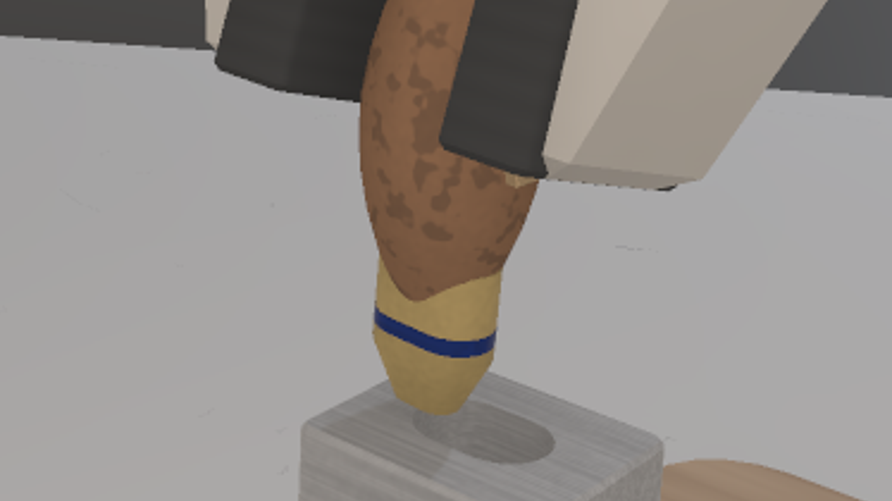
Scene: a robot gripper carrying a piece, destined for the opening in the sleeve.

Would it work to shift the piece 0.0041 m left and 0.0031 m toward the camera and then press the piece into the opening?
Not yet. That move goes the wrong way. Tilt the piece's rear end 2 deg left, pivoting on its tip. Shift the piece 0.0041 m right and 0.0031 m toward the camera. Then guide it straight in.
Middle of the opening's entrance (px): (482,430)
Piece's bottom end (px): (427,398)
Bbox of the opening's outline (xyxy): [412, 399, 554, 464]
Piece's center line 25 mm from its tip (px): (457,74)
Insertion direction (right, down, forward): [-0.04, 0.98, 0.20]
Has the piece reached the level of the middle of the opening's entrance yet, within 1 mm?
Yes
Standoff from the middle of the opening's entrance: 0.0006 m
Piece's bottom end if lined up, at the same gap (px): (483,422)
